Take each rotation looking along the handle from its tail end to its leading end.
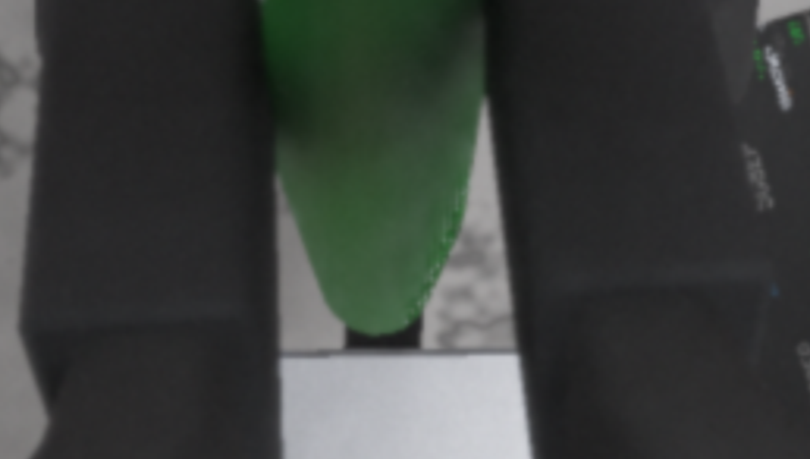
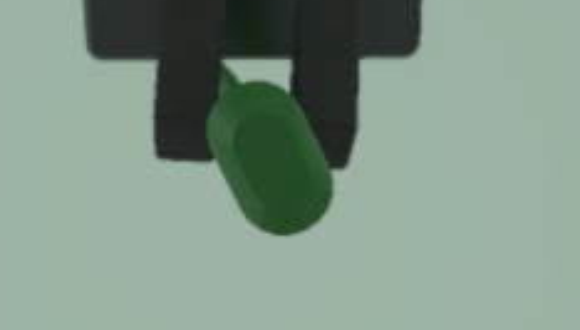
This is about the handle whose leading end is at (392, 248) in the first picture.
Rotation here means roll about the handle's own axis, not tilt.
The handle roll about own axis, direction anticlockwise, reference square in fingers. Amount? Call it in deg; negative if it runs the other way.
-30
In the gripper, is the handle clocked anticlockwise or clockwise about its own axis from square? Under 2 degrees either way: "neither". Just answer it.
Clockwise
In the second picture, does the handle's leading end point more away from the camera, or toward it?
Toward
